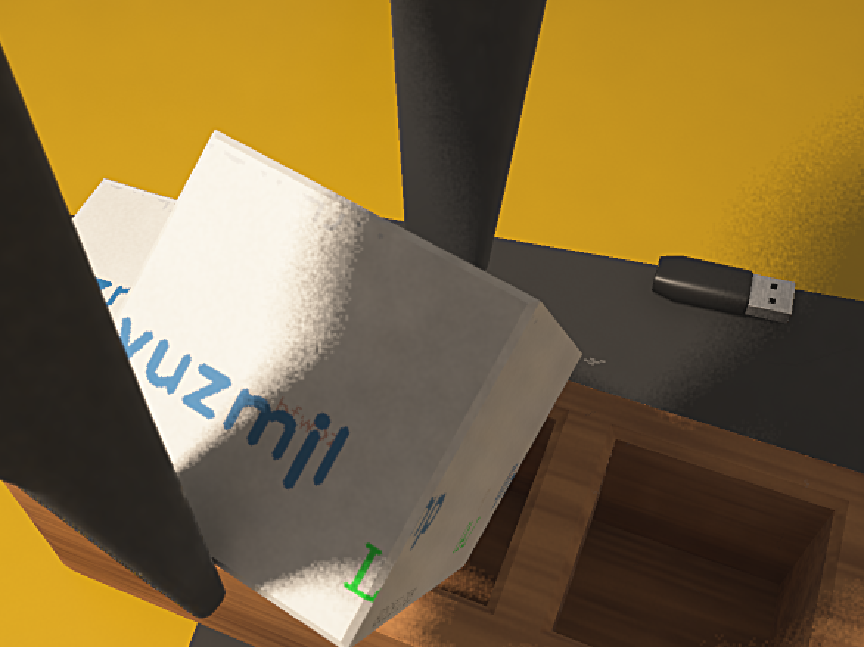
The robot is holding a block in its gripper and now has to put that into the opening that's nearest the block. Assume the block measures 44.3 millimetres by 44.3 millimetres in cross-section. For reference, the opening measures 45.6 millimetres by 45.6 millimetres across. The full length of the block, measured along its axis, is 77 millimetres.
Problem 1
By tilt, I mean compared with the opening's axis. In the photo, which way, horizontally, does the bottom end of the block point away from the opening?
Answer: Right

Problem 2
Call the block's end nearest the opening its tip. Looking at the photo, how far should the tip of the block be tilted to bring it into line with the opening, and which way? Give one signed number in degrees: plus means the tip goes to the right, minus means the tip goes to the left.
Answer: -12°

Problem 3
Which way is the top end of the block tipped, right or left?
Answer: It's tipped left.

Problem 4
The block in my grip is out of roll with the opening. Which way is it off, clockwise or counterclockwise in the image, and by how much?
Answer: Clockwise, by 11°.

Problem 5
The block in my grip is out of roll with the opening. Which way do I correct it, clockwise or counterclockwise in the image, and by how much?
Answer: Counterclockwise, by 11°.

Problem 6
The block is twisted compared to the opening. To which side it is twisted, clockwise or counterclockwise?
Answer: Clockwise

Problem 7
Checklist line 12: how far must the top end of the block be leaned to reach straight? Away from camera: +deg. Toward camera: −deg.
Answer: 30°

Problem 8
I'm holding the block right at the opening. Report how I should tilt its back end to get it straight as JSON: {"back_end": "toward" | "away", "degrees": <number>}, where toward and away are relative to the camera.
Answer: {"back_end": "away", "degrees": 30}

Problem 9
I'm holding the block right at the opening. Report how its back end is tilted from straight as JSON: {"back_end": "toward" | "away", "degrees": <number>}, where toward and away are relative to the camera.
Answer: {"back_end": "toward", "degrees": 30}
